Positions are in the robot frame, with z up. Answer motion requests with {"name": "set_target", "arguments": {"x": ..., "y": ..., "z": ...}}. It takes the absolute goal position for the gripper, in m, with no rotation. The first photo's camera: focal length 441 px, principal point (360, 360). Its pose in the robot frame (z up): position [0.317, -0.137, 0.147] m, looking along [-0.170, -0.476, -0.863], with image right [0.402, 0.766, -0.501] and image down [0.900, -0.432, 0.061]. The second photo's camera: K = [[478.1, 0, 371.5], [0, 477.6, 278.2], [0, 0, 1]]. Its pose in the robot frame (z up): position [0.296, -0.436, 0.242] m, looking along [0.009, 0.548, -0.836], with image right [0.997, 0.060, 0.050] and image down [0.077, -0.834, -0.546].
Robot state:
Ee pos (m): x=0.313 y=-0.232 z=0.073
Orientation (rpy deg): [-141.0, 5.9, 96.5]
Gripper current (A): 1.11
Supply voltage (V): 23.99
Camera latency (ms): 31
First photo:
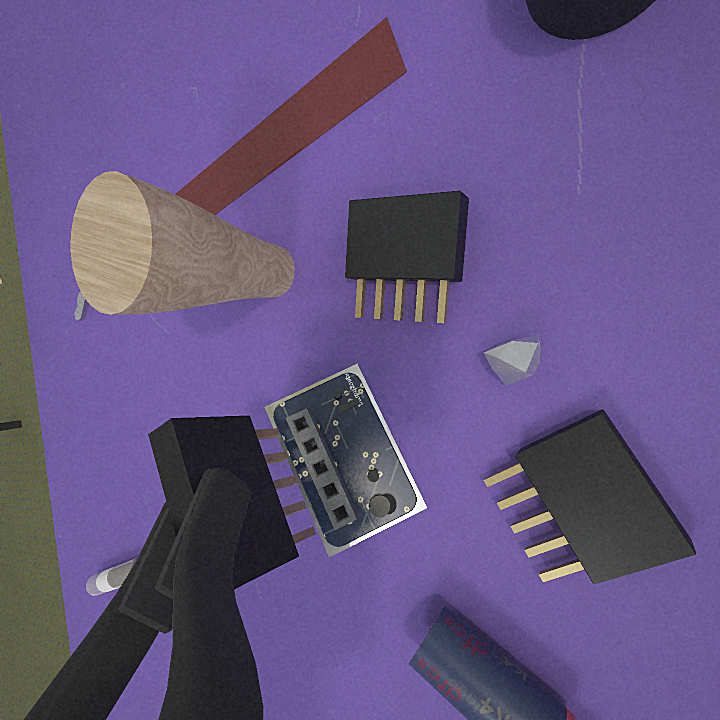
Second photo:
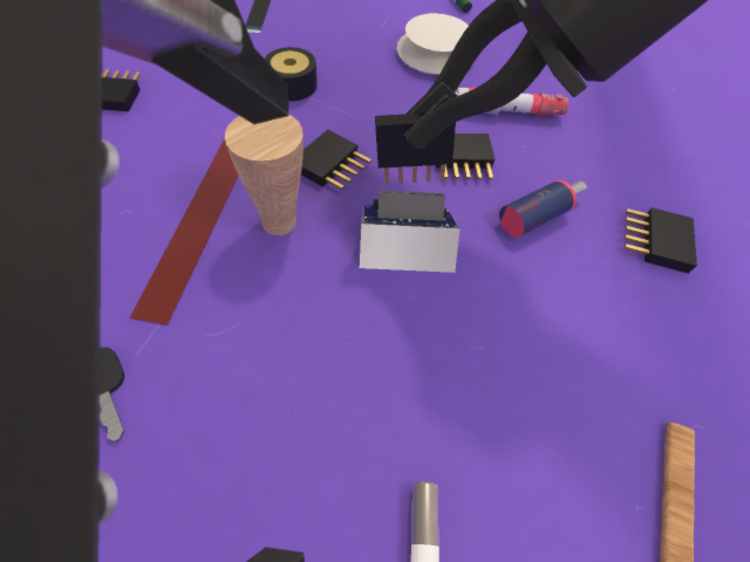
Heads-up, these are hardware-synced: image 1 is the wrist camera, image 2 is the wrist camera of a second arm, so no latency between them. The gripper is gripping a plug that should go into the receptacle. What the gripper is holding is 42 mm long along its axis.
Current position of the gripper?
x=0.313 y=-0.232 z=0.073
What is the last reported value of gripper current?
1.11 A
